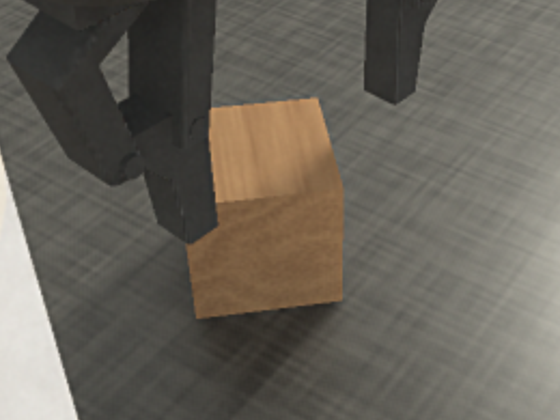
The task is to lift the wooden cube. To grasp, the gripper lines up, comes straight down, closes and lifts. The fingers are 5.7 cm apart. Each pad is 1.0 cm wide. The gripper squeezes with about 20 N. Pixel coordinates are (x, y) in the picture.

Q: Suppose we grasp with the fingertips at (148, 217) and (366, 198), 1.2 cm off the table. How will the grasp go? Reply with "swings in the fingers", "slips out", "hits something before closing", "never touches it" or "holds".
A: holds
